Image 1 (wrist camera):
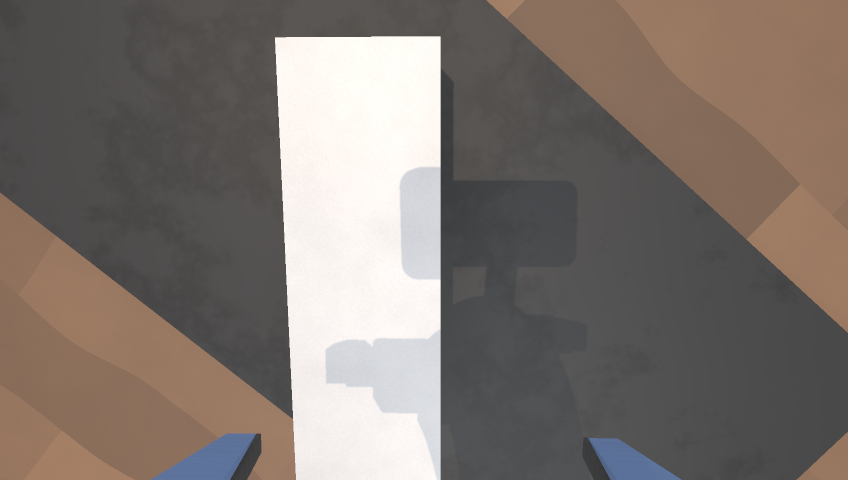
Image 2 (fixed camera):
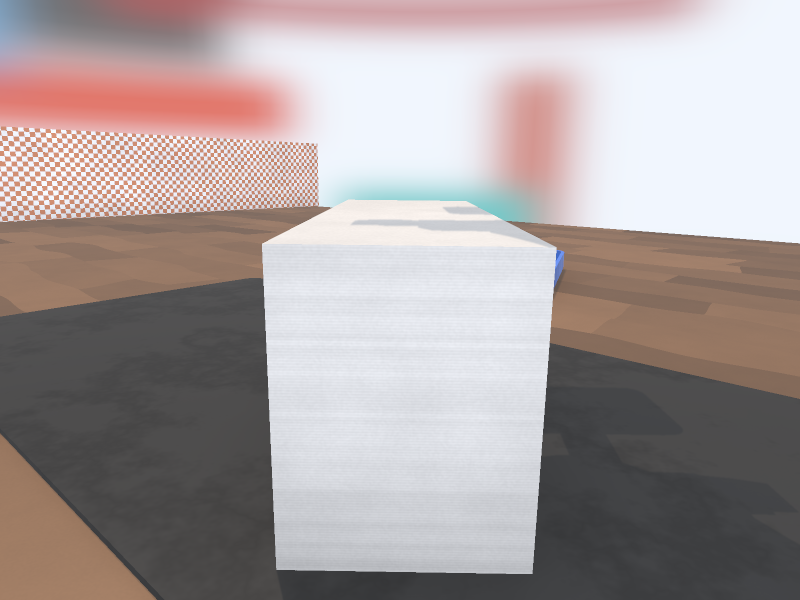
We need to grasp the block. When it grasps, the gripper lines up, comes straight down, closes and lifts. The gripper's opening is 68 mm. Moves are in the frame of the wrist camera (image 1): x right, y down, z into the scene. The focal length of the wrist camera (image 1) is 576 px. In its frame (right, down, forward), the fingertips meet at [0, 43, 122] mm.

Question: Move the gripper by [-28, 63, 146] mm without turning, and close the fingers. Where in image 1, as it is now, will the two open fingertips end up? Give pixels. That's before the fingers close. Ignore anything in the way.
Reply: [290, 468] and [436, 470]

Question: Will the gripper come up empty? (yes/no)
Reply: yes

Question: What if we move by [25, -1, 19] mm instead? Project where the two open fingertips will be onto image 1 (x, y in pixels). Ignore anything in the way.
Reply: [386, 412] and [665, 416]
